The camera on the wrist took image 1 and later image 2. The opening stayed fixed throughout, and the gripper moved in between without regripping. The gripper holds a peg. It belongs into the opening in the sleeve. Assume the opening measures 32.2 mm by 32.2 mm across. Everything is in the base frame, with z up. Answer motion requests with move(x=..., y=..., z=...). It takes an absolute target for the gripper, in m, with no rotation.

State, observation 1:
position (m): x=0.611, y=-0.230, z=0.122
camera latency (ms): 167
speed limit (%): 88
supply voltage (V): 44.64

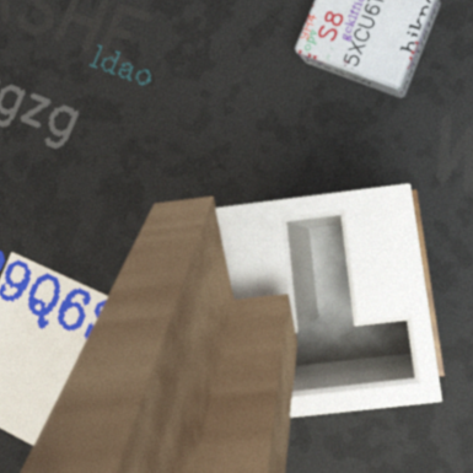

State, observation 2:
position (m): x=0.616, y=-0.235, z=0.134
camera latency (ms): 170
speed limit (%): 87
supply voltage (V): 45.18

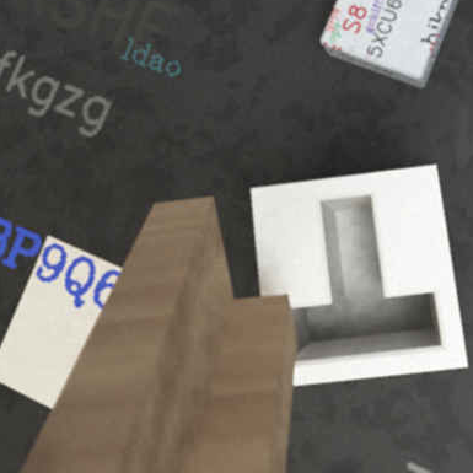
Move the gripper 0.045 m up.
move(x=0.616, y=-0.235, z=0.179)
